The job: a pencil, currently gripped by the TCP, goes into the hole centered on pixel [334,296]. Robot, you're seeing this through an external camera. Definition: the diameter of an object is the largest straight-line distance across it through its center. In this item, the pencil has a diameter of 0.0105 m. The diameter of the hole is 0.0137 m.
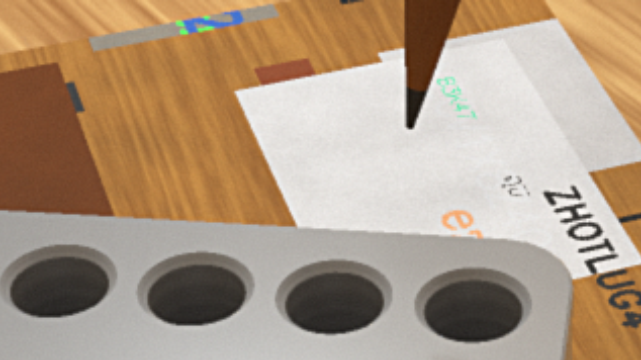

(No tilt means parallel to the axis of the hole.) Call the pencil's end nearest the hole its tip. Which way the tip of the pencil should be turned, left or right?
It should be turned to the right.

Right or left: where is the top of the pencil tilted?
right

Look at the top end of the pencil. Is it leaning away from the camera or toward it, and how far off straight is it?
Away from the camera, 11 degrees

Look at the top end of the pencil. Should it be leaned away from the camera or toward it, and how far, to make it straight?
Toward the camera, 11 degrees

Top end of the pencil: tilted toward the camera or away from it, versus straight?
Away

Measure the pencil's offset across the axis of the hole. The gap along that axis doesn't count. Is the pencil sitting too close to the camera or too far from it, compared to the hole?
Too far

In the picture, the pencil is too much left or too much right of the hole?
Too much right

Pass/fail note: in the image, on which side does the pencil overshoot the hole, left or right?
Right

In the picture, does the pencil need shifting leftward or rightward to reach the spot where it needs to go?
It needs shifting leftward.
